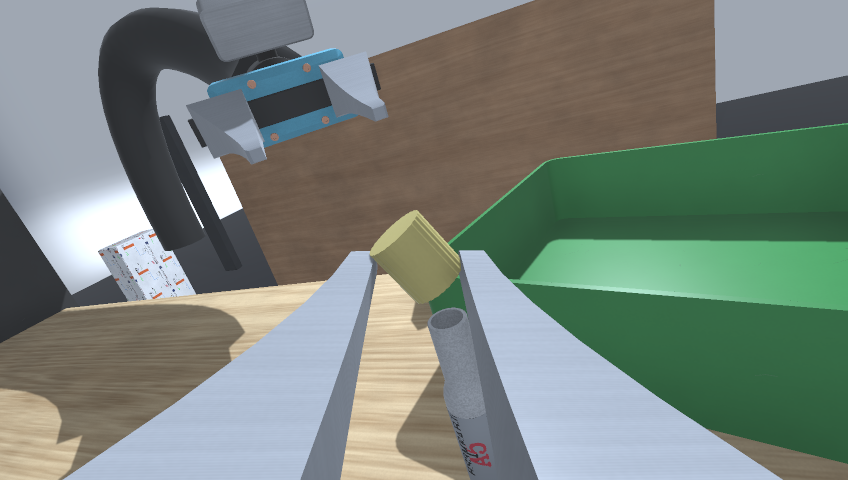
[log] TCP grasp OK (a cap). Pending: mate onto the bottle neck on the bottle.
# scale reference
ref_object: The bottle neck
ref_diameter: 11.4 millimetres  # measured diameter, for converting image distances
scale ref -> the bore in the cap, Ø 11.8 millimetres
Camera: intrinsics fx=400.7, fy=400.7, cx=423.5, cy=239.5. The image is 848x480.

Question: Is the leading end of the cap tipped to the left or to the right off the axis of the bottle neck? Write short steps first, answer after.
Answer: Leading end at (438, 280)
10 mm back along its center line: (412, 252)
If it were straight, that would be at (428, 244)
The difference has a component of 17.2 px to the left
At about 4.04 px/mm, that's 17.2 / 4.04 = 4.3 mm
Its top leans asin(4.3 / 10) = 25° that way, so its leading end points to the right
Final answer: right
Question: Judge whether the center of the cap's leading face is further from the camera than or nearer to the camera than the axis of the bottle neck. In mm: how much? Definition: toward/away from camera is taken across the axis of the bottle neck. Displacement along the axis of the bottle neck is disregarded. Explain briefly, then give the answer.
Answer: Leading end at (438, 280), bottle neck at (446, 318)
Gap along the axis ≈ 14.5 mm
Pushed straight on, it lands at (452, 326)
Its miss has a component of 9.2 px nearer to the camera
Scale that way ≈ 2.01 px/mm
Offset = 9.2 / 2.01 = 4.6 mm
Final answer: 4.6 mm nearer
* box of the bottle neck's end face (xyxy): [427, 307, 466, 331]
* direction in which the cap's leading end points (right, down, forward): [0.66, 0.71, 0.27]
